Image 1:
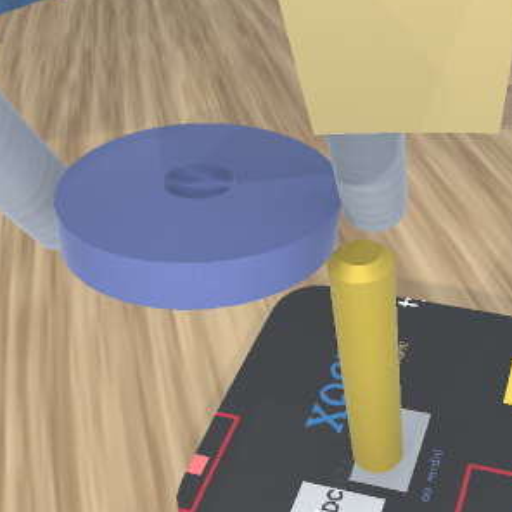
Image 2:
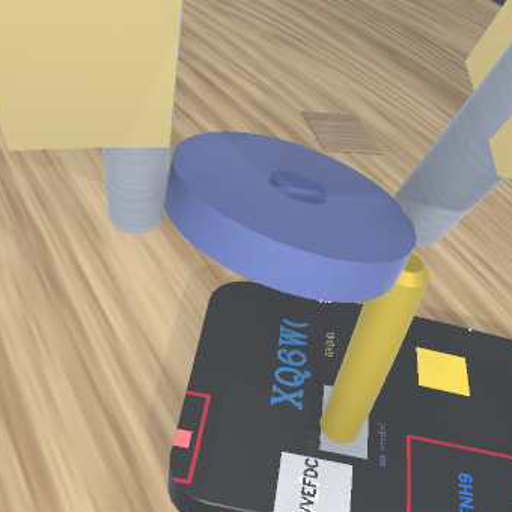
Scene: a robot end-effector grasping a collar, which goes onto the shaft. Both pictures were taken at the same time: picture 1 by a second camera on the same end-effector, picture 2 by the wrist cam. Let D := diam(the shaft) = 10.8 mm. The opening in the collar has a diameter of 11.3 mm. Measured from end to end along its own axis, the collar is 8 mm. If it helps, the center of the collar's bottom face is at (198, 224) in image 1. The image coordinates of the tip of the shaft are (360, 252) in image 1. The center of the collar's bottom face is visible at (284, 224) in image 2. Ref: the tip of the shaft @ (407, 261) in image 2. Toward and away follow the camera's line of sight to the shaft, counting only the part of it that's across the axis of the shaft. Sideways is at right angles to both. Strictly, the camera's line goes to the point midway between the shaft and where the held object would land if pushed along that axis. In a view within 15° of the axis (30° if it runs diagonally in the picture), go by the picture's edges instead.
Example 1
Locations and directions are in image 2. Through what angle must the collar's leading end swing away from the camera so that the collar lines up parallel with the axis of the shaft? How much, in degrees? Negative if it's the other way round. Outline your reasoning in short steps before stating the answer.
Leading end at (284, 224)
10 mm back along its center line: (302, 177)
If it were straight, that would be at (293, 178)
The difference has a component of 4.8 px away from the camera
At about 2.93 px/mm, that's 4.8 / 2.93 = 1.6 mm
Its back end leans asin(1.6 / 10) = 9° that way, so its leading end points toward the camera
=> 9

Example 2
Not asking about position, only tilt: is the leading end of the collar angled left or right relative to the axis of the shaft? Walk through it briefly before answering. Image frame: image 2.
Leading end at (284, 224)
10 mm back along its center line: (302, 177)
If it were straight, that would be at (293, 178)
The difference has a component of 7.3 px right
At about 5.81 px/mm, that's 7.3 / 5.81 = 1.3 mm
Its back end leans asin(1.3 / 10) = 7° that way, so its leading end points left
=> left

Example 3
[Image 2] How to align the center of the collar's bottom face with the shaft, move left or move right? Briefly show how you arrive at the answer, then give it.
Leading end at (284, 224), shaft at (407, 261)
Gap along the axis ≈ 5.7 mm
Pushed straight on, it lands at (279, 249)
Its miss has a component of 126.2 px left
Scale that way ≈ 5.25 px/mm
Offset = 126.2 / 5.25 = 24.0 mm
=> right

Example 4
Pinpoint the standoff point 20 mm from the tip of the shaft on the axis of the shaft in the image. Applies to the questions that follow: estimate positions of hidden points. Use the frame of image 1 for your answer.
(351, 143)

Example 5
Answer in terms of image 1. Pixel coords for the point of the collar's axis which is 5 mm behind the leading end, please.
(198, 197)

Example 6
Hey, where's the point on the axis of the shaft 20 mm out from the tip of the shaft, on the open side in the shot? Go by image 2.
(437, 175)

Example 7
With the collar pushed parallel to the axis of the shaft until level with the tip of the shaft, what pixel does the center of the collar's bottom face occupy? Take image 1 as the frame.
(206, 251)
